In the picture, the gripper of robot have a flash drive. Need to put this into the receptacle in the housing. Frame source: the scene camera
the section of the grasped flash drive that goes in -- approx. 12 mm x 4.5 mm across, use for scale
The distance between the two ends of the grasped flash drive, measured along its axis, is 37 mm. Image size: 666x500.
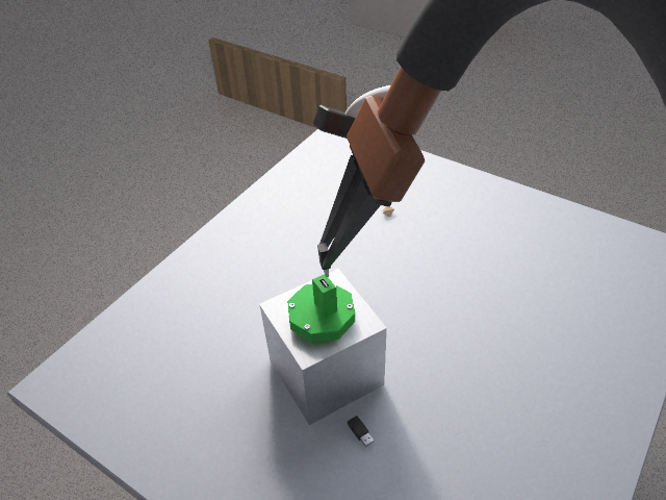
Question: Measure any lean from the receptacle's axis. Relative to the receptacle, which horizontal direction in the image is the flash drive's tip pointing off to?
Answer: Right
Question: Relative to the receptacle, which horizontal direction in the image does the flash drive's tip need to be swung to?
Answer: Left
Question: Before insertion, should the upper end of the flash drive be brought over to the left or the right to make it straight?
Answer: right
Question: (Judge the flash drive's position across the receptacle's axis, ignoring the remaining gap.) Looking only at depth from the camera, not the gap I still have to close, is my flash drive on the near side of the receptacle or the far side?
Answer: It's on the far side.
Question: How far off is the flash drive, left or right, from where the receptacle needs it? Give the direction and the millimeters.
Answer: 3 mm right
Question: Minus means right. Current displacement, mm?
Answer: -3 mm
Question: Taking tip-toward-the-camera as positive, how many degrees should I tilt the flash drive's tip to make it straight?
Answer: -6 degrees
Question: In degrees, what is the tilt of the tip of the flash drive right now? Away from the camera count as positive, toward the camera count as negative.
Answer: -6°
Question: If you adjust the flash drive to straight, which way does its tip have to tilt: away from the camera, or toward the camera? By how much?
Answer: Away from the camera, 6 degrees
